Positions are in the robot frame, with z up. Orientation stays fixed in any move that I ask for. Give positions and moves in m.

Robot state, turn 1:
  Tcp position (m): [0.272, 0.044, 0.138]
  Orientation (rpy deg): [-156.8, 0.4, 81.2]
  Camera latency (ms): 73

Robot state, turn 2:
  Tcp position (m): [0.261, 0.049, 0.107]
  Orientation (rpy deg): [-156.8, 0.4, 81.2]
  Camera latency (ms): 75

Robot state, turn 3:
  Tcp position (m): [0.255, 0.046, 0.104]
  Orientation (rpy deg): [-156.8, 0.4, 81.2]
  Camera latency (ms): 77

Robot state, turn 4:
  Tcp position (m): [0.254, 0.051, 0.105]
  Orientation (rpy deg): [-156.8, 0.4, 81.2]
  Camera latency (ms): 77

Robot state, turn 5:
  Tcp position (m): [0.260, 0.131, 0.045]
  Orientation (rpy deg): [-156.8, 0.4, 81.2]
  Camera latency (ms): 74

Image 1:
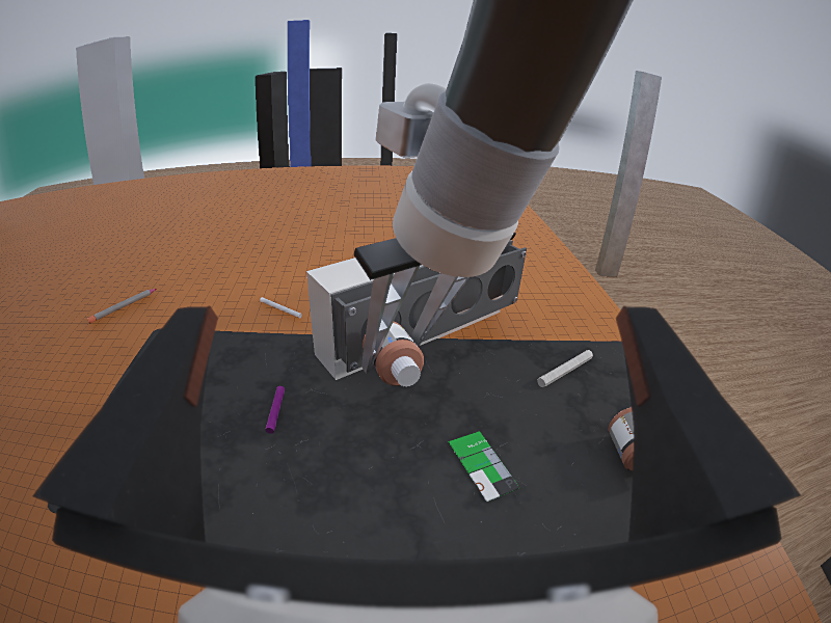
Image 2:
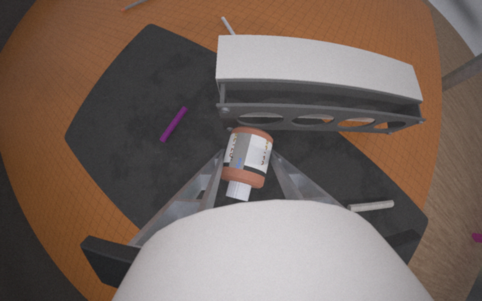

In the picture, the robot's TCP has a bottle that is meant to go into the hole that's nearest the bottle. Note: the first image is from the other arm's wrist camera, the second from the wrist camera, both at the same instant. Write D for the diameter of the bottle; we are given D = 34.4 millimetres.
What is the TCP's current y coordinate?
0.131 m
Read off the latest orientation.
[-156.8, 0.4, 81.2]
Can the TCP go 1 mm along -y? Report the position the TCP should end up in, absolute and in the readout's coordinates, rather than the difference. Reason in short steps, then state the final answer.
Now at [0.260, 0.131, 0.045]
Move by [0.000, -0.001, 0.000]
x: 0.260 + 0.000 = 0.260
y: 0.131 - 0.001 = 0.130
z: 0.045 + 0.000 = 0.045
Answer: [0.260, 0.130, 0.045]
